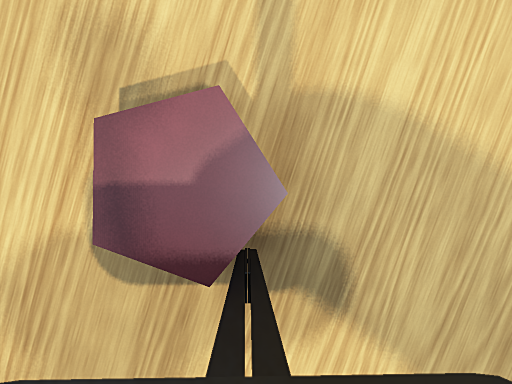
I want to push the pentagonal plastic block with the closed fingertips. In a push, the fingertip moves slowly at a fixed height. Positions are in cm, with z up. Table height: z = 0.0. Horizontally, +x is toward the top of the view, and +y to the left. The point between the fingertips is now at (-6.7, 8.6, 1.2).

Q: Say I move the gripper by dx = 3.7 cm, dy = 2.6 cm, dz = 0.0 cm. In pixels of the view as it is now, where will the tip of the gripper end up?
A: (185, 176)

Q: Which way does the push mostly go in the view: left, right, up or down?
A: up

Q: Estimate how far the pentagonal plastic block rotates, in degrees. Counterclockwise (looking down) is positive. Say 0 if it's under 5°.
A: 0

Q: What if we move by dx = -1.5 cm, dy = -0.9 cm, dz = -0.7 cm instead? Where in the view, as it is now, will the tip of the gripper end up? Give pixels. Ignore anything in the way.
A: (267, 291)

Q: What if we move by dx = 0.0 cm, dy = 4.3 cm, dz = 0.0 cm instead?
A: (146, 262)
